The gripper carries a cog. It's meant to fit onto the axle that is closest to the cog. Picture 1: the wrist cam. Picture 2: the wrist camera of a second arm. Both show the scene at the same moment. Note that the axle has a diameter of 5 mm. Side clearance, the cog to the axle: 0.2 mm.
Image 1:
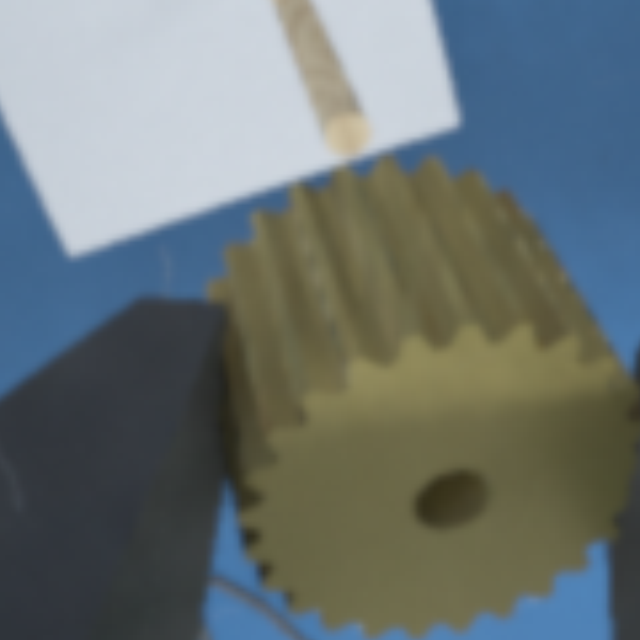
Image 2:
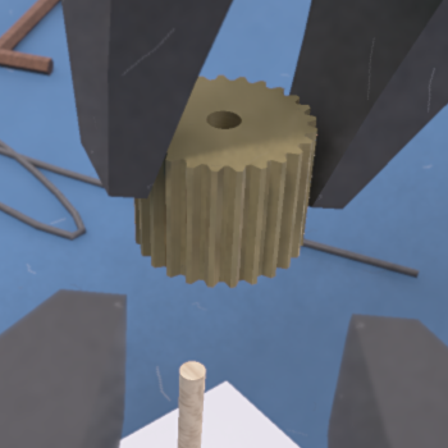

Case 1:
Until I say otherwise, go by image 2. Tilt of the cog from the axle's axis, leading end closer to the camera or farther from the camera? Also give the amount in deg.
0 degrees
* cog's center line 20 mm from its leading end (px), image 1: [446, 484]
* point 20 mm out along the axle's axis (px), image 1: [389, 235]
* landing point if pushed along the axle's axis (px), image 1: [314, 132]
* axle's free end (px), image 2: [192, 370]
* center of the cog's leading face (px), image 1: [380, 314]
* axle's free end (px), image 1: [348, 135]
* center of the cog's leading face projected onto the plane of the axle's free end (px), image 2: [210, 368]

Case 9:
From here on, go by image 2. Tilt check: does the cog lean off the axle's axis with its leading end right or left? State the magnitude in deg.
right, 1 degree

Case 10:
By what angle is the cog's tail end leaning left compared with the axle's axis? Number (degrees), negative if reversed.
1
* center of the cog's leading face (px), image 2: [219, 233]
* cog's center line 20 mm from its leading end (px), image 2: [223, 129]
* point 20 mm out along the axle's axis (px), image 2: [196, 292]
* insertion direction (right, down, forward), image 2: [-0.05, 0.72, 0.69]
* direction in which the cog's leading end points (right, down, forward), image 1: [-0.23, -0.60, 0.76]

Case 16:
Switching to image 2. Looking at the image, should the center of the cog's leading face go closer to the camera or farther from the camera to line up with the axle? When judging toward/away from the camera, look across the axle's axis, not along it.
closer
